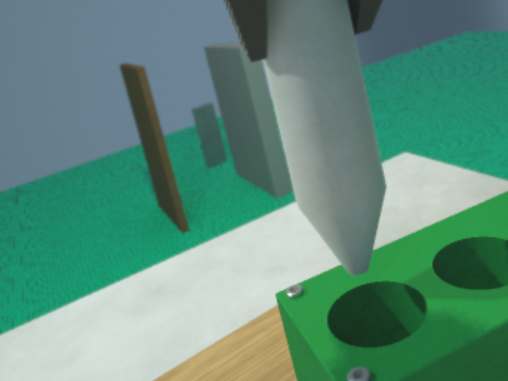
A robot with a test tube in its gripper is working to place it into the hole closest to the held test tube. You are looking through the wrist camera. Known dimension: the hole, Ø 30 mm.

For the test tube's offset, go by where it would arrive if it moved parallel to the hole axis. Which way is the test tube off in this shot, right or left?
It's off to the left.
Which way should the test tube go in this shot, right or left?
It should go right.
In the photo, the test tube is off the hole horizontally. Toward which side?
The left side
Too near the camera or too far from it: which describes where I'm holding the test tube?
Too far from it.
